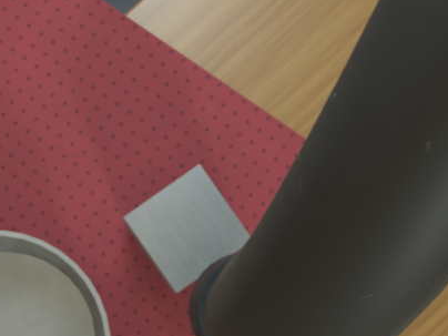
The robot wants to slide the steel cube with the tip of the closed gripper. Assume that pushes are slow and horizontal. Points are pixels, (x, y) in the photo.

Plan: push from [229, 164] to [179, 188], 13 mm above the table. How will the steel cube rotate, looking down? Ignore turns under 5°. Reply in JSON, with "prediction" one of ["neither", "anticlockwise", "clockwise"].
{"prediction": "anticlockwise"}
